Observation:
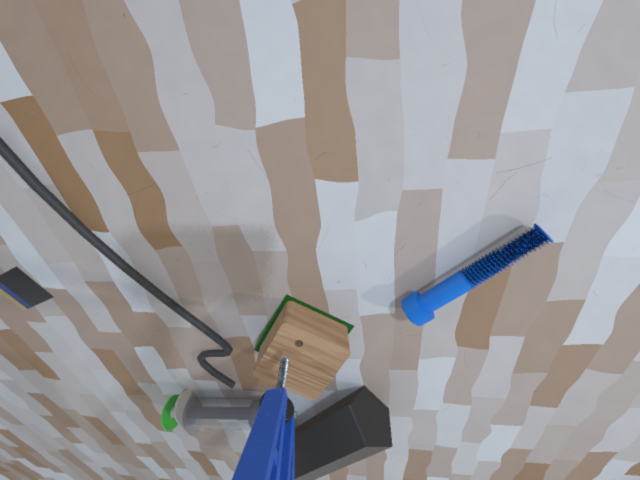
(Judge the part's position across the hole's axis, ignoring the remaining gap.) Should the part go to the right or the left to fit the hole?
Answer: It should go to the right.
